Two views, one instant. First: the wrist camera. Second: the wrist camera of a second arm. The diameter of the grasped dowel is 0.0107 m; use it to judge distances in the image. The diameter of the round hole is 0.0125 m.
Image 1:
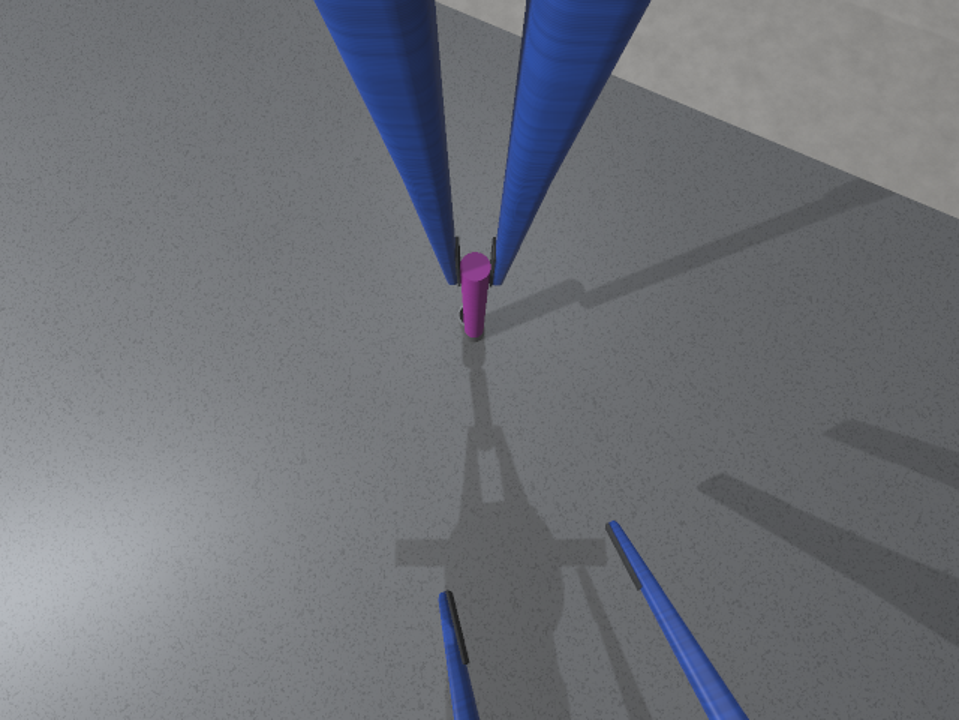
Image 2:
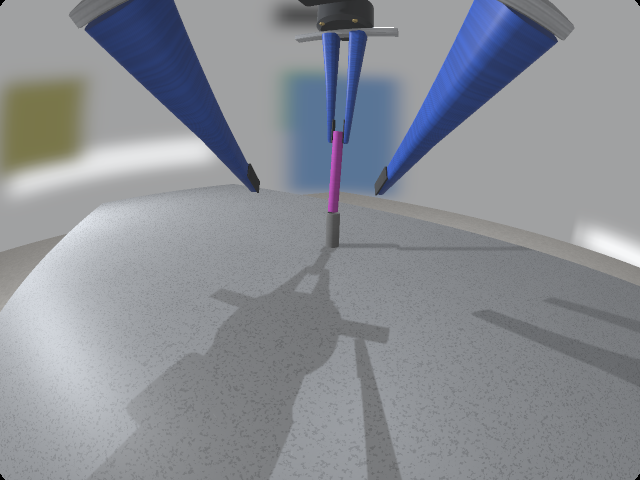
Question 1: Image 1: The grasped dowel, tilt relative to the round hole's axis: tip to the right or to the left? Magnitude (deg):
left, 3 deg
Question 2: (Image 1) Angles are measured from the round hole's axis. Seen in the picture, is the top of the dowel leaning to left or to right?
right
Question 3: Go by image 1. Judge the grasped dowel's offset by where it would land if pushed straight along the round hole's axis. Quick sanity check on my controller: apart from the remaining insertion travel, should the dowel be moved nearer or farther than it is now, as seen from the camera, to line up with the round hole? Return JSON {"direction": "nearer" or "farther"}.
{"direction": "farther"}
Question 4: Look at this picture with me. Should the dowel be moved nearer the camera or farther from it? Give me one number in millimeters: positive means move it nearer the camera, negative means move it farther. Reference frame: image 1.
-10 mm
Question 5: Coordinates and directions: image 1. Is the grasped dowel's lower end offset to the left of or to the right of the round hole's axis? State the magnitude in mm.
right, 1 mm
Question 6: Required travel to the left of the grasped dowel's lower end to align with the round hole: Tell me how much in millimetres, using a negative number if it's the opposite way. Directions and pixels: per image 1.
+1
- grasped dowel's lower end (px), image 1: [474, 328]
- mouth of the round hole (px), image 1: [470, 314]
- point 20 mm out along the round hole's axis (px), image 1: [467, 303]
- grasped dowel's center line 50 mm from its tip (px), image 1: [474, 298]
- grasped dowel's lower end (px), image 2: [332, 211]
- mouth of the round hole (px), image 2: [333, 212]
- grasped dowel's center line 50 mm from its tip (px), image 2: [336, 163]
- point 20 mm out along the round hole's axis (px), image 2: [333, 194]
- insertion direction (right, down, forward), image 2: [-0.02, 0.95, 0.31]
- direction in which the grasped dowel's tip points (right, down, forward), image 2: [-0.06, 0.94, 0.33]
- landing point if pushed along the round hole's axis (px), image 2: [332, 214]
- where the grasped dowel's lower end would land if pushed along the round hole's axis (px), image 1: [474, 330]
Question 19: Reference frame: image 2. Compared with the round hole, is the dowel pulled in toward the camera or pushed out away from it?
Pulled in
